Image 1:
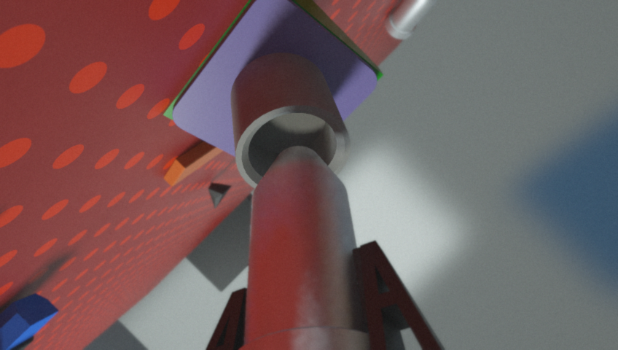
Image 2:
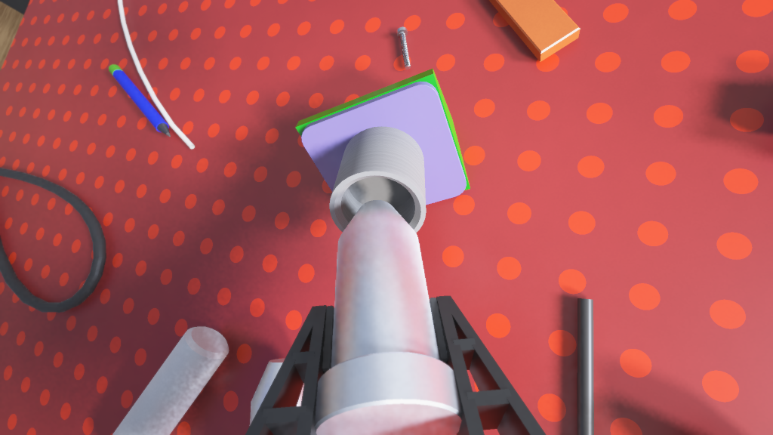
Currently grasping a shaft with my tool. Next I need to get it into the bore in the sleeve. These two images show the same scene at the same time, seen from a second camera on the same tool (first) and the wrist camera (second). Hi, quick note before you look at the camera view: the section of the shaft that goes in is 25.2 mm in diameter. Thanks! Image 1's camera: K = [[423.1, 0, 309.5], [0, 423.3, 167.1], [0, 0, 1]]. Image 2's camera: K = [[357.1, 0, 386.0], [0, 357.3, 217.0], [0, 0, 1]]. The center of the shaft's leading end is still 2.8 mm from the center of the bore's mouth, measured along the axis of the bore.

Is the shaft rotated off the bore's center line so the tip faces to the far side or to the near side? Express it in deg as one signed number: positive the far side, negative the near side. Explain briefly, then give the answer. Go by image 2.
If it were straight, the shaft would be seen about 40° from end-on
It's seen about 42° from end-on
Its rear end leans 42 - 40 = 2° to the far side, so its tip points to the near side
Final answer: -2
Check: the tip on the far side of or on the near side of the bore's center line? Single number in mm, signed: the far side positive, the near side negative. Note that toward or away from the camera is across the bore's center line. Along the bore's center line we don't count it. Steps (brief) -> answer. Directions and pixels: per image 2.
Image 2: tip at [376, 214], bore at [377, 211]
Image 1: tip at [297, 163], bore at [294, 154]
Let g be the gap along the axis, d the offset away from image 2's camera, and s the offset to the right in image 2
s ≈ -0.2 mm
In image 2 it looks 0.9 mm out along the axis: 0.64 g + 0.77 d = 0.9
In image 1 it looks 2.6 mm out along the axis: 0.64 g - 0.76 d + 0.13 s = 2.6
Solving: g = 2.8 mm, d = -1.1 mm
Final answer: -1.1
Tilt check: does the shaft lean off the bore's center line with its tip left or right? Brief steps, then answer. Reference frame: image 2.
Tip at [376, 214]
50 mm back along its center line: [384, 353]
If it were straight, that would be at [359, 350]
The difference has a component of 26.3 px right
At about 4.22 px/mm, that's 26.3 / 4.22 = 6.2 mm
Its rear end leans asin(6.2 / 50) = 7° that way, so its tip points left
Final answer: Left
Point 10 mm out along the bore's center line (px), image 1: [300, 177]
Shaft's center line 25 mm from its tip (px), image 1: [301, 231]
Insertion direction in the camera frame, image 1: [-0.18, -0.65, 0.74]
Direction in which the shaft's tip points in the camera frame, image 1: [-0.06, -0.67, 0.74]
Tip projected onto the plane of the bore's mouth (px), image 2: [377, 209]
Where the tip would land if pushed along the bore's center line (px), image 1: [296, 157]
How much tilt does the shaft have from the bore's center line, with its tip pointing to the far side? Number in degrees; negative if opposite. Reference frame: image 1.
0
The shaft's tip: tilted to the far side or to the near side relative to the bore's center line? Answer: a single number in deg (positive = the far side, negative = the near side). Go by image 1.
0
